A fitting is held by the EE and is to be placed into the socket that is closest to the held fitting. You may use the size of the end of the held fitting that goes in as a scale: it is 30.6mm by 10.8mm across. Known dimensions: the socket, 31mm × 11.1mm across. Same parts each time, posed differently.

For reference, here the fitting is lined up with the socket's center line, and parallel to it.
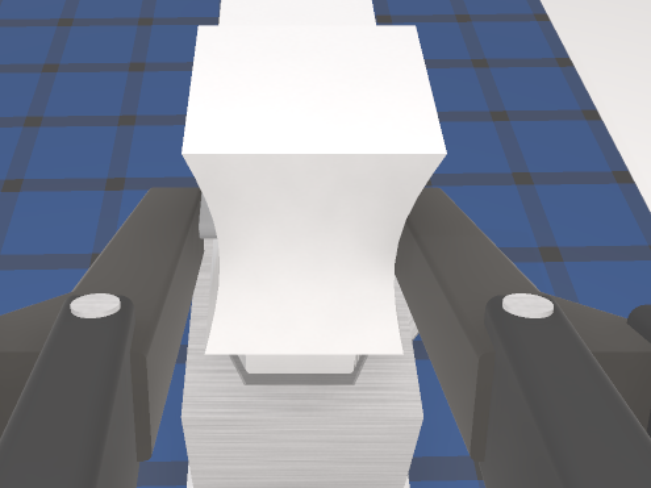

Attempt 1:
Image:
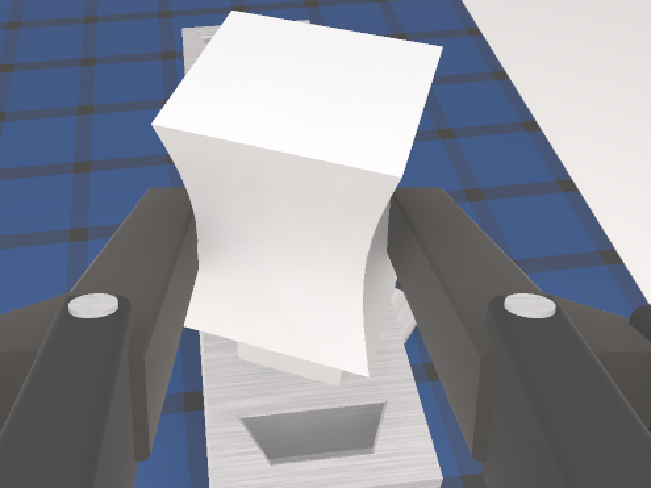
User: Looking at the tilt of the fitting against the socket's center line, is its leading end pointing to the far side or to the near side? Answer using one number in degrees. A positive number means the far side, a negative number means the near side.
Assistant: 0
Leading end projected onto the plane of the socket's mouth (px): x=294, y=401

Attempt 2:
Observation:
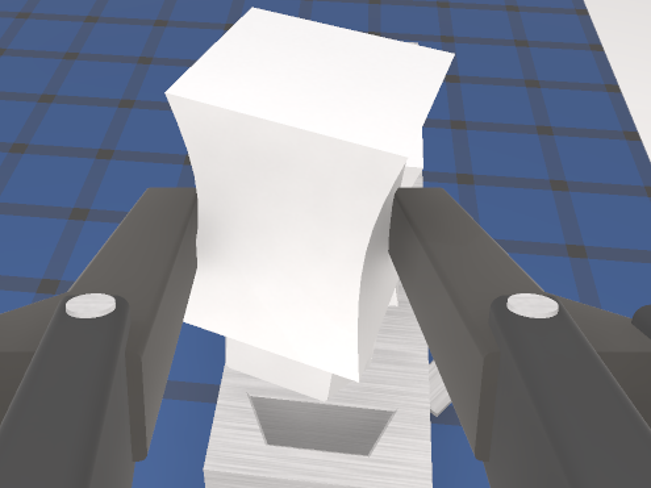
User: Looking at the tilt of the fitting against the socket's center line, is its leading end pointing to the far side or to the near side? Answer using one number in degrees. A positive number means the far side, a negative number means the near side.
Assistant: -3
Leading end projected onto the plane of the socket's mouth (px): x=284, y=419

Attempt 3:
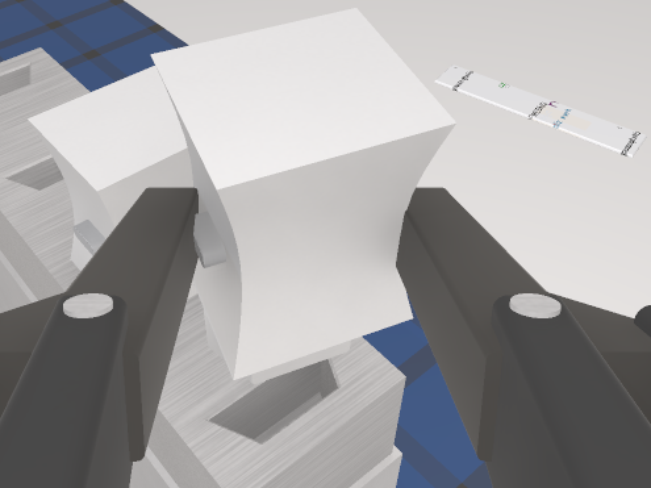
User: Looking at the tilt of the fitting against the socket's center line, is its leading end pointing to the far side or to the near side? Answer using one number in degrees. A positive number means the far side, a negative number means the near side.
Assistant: 3
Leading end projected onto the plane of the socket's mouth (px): x=291, y=389

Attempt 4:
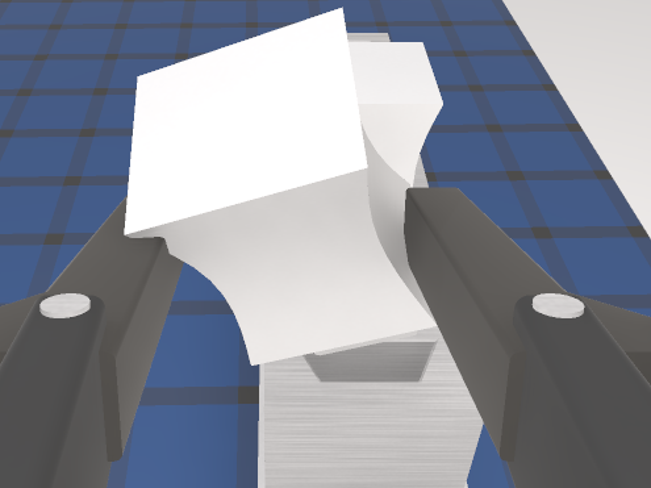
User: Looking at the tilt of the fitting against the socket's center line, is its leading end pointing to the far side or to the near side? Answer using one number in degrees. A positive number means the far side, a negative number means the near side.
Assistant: 19
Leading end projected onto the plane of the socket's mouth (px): x=358, y=373

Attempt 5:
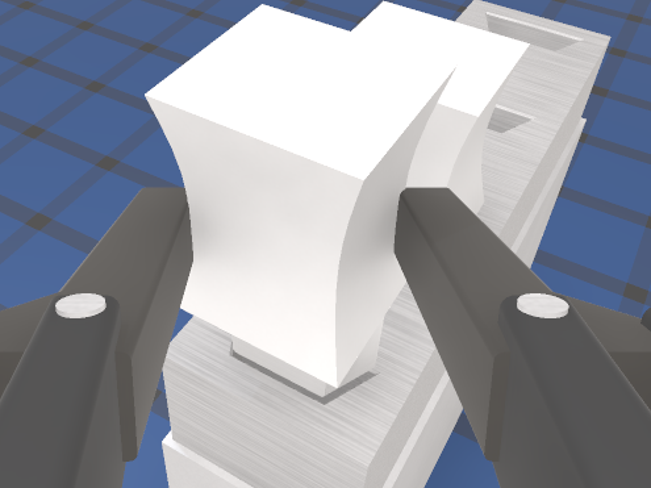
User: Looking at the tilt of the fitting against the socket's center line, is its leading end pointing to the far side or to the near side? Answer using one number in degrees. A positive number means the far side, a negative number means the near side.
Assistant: 0
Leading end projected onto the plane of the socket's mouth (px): x=291, y=357

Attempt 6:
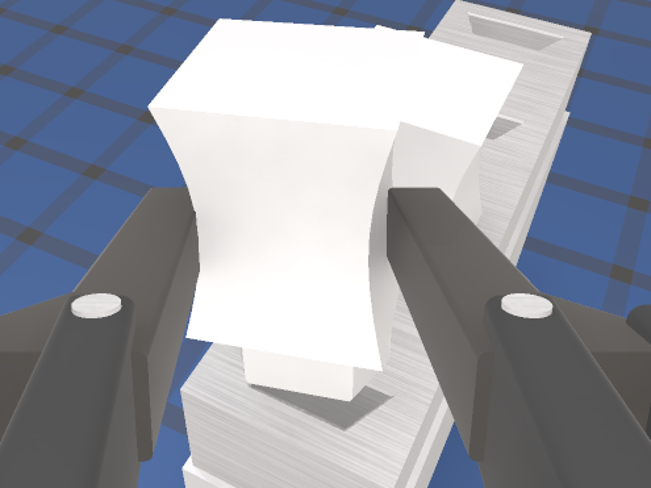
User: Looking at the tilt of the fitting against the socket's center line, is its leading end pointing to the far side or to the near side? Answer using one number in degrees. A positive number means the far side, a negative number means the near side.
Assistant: -8
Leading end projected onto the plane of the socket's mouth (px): x=303, y=394

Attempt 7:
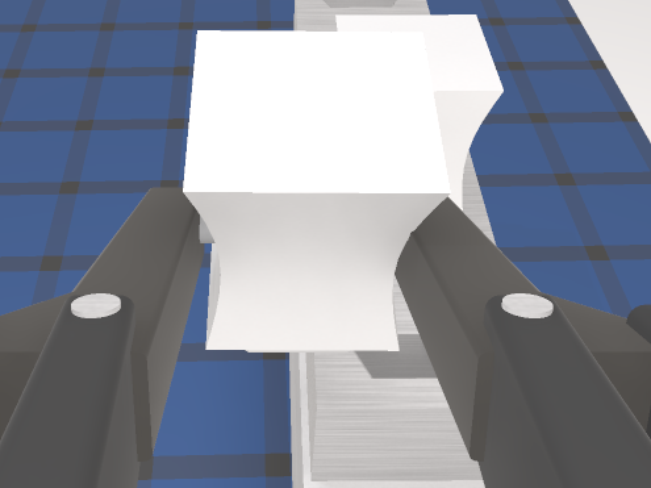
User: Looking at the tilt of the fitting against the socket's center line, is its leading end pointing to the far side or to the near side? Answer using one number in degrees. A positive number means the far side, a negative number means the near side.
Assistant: 8
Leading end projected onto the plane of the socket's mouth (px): x=295, y=359
